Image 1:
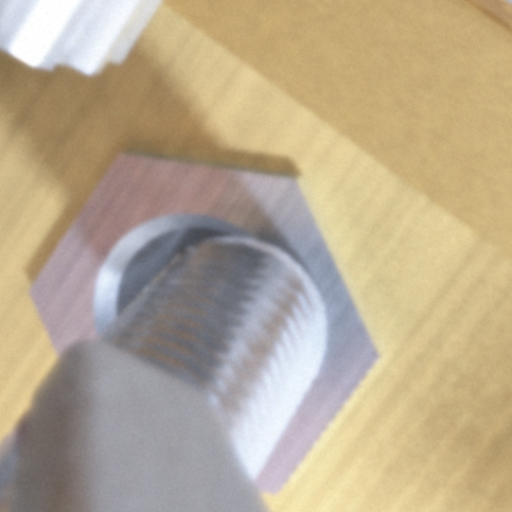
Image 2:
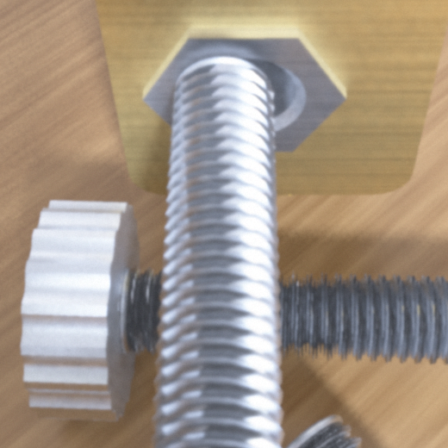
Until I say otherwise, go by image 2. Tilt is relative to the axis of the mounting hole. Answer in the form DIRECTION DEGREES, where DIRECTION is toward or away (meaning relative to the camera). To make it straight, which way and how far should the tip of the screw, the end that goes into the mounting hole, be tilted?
toward 5.0

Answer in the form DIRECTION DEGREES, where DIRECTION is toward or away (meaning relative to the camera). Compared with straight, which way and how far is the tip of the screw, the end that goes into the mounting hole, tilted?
away 5.0

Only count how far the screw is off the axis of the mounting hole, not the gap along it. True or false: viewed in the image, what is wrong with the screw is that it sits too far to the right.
False

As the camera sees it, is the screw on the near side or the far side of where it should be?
the near side

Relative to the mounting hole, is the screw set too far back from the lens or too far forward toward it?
Too far forward toward the lens, 3.7 mm.

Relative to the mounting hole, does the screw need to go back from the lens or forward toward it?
Back from the lens, 3.7 mm.
